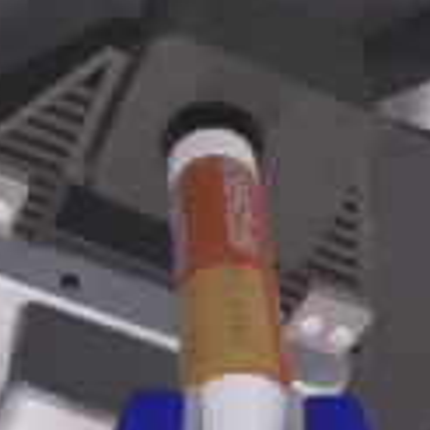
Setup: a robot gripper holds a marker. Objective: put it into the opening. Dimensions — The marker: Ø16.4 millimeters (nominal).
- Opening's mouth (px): (211, 149)
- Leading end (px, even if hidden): (211, 163)
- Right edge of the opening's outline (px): (262, 149)
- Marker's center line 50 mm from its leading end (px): (229, 321)
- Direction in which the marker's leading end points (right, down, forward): [-0.06, -0.54, 0.84]
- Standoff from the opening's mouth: 10 mm
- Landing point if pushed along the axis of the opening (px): (211, 139)

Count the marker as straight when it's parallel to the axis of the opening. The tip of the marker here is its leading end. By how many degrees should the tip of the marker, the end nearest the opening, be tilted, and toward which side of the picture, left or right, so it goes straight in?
3° to the right

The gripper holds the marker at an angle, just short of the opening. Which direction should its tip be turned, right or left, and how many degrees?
Right, 3 degrees

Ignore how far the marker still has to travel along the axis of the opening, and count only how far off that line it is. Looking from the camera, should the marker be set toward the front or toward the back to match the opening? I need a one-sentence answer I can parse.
It should be set toward the back.
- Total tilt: 3 deg
